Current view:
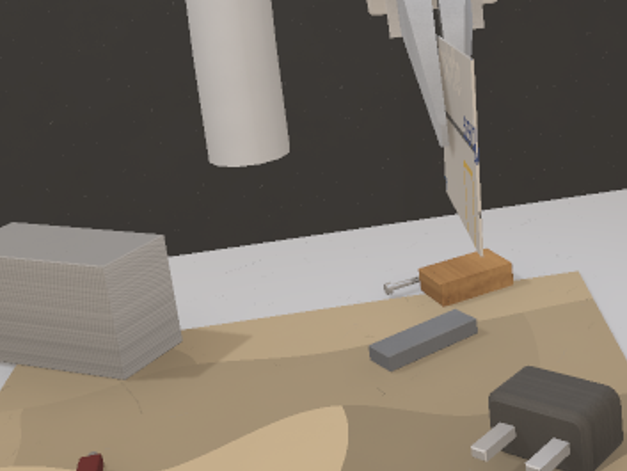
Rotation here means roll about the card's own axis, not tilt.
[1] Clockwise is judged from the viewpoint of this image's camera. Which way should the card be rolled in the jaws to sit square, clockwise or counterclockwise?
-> counterclockwise
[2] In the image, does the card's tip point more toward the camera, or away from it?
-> toward
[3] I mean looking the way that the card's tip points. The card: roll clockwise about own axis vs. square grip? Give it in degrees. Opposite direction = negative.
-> -3
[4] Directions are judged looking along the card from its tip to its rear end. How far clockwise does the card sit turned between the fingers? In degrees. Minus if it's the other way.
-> 3
